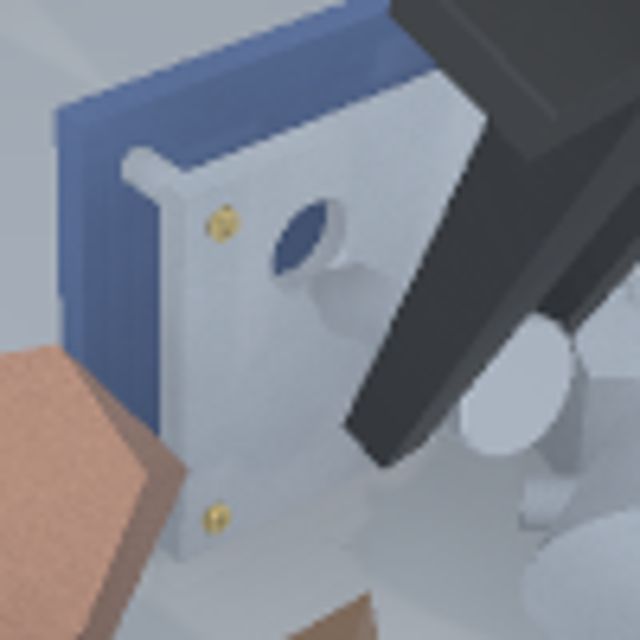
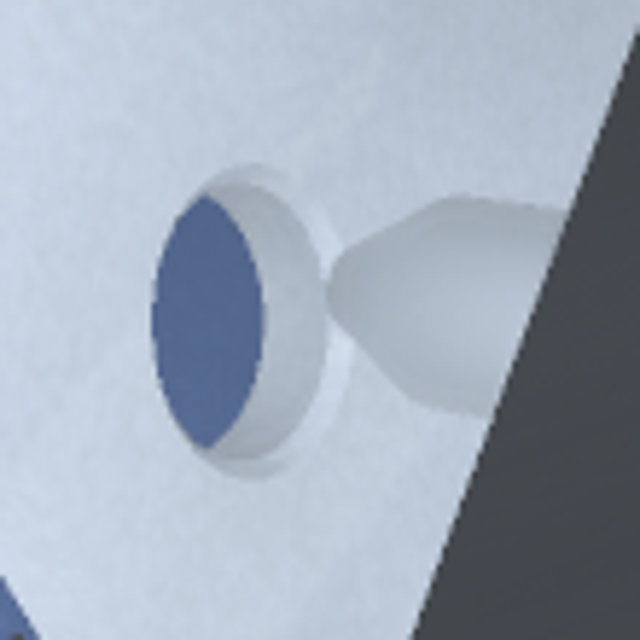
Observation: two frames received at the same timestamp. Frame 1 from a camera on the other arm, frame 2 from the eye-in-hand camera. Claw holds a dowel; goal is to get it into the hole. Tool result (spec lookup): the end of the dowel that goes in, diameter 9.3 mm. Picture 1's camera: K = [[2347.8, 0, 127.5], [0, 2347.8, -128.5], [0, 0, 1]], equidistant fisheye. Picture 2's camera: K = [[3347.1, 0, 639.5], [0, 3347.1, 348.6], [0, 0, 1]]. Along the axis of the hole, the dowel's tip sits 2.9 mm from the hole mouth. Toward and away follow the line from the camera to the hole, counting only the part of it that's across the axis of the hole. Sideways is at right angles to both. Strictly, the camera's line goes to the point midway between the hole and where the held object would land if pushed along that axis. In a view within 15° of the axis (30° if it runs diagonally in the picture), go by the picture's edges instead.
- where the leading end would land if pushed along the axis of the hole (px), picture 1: [307, 273]
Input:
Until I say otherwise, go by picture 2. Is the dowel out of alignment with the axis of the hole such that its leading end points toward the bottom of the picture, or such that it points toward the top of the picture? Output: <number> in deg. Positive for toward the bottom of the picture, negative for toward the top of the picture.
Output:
-7
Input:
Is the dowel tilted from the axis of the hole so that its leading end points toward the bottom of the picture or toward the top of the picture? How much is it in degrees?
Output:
up, 7 degrees
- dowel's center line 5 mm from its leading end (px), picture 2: [441, 301]
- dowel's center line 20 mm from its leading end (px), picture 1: [425, 339]
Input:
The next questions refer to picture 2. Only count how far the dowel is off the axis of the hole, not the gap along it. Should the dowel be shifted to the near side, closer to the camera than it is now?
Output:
Yes
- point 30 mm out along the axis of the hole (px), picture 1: [479, 358]
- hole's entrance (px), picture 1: [313, 247]
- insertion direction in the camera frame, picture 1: [-0.60, -0.33, 0.73]
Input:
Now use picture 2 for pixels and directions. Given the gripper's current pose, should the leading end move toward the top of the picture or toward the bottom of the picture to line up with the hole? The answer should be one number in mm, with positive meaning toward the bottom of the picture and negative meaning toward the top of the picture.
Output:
+1.5
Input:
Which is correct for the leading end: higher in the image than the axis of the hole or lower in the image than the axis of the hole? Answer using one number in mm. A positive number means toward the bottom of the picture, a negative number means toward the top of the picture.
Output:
-1.5
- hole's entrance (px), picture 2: [257, 322]
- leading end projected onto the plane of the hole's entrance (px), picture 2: [305, 287]
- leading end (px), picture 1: [321, 283]
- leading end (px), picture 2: [356, 287]
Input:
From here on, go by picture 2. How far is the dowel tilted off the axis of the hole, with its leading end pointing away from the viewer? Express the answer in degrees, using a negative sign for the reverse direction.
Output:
+5
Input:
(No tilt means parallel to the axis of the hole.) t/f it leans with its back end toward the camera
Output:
true
